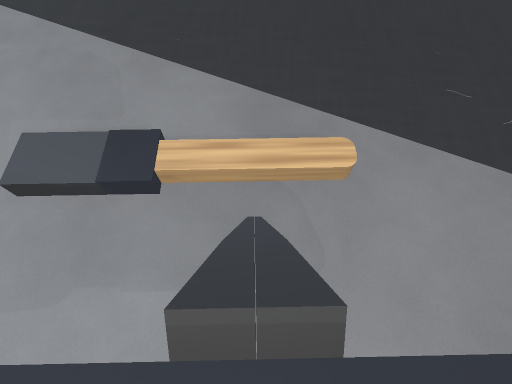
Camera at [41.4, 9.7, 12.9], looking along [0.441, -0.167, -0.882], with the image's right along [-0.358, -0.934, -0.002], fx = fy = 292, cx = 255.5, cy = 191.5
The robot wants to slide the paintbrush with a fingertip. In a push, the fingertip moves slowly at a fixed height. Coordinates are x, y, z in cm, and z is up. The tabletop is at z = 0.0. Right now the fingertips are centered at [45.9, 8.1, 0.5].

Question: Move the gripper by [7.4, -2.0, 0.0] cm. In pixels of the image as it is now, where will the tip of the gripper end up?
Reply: [240, 103]

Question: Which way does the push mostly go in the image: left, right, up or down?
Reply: up

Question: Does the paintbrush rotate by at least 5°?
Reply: Yes.
